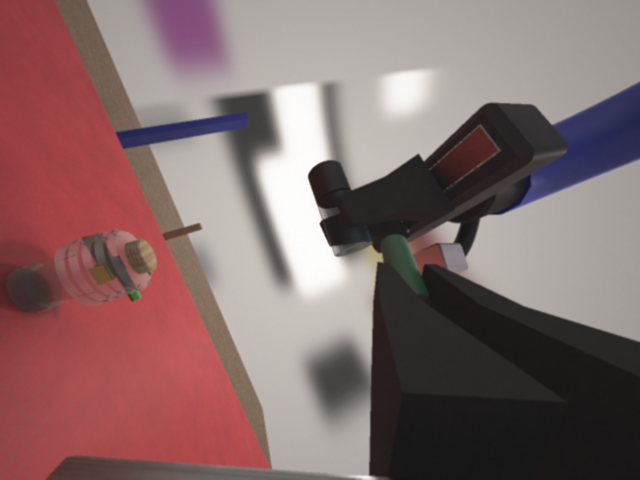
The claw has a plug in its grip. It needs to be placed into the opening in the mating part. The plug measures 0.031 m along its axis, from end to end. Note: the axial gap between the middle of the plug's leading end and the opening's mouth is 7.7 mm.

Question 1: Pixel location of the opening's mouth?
[353, 249]

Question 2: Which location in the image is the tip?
[393, 243]

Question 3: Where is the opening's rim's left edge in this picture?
[342, 254]

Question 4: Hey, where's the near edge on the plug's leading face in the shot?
[392, 234]

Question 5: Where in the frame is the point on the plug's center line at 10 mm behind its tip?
[398, 259]

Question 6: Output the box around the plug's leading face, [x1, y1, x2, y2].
[380, 234, 406, 252]

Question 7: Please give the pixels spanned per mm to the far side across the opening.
0.3

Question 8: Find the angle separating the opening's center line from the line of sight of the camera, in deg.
80

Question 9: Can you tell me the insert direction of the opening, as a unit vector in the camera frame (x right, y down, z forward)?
[-0.31, -0.91, 0.27]

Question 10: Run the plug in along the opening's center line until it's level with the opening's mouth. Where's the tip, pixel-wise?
[386, 228]

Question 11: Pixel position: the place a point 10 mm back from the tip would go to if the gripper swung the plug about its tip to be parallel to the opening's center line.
[402, 264]

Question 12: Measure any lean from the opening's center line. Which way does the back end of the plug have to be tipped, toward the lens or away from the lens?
Away from the lens

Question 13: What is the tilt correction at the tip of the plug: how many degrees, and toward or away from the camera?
36° toward the camera

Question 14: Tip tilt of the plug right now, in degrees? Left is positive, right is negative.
-8°

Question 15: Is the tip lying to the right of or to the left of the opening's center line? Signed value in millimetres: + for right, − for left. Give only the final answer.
19.5

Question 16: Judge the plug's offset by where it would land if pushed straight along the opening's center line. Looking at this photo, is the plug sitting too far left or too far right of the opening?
It's sitting too far right.

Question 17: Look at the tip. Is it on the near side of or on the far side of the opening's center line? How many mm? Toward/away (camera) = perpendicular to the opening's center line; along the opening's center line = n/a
Can't tell exactly from this view: somewhere between 29.0 mm to the near side and 16.0 mm to the near side. I'd look again from closer, or from another side.
